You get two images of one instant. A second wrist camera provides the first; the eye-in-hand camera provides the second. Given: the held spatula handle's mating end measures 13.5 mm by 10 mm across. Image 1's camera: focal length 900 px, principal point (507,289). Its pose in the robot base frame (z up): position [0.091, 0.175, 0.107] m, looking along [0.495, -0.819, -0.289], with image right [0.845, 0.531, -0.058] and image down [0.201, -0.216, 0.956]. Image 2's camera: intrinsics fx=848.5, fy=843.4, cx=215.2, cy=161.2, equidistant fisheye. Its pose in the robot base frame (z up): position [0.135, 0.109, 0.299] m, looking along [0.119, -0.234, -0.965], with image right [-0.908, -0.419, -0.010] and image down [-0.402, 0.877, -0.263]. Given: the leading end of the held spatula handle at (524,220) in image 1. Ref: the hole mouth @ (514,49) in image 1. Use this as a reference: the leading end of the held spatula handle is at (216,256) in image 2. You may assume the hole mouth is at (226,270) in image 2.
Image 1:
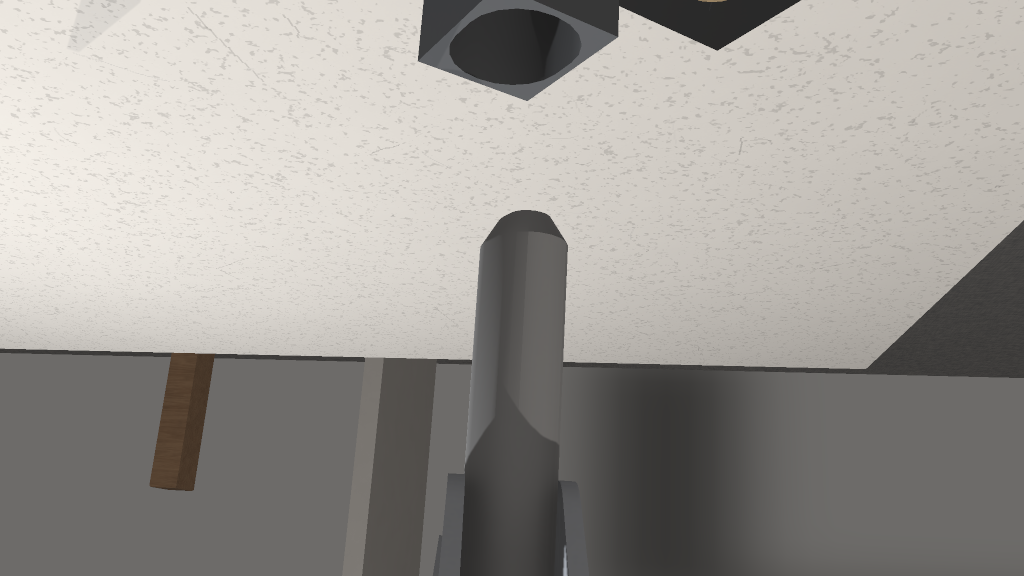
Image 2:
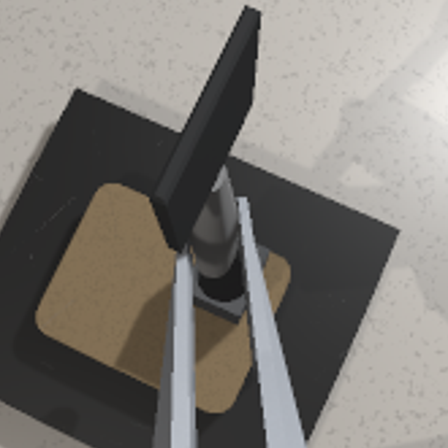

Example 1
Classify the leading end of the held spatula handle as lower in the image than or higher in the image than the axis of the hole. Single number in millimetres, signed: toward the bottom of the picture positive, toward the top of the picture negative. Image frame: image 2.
-0.2
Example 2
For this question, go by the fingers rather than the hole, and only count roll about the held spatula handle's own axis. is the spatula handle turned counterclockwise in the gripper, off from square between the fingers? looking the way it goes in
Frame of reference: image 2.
no
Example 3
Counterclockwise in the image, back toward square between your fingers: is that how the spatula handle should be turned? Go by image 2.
Yes
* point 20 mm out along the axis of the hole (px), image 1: (506,176)
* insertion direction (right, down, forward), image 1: [0.06, -0.96, 0.29]
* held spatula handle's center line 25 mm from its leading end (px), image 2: (215,241)
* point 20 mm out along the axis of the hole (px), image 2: (226,260)
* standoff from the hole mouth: 26.2 mm
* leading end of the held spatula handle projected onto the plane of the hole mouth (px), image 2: (217,269)
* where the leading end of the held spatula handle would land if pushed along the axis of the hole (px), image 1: (534,52)
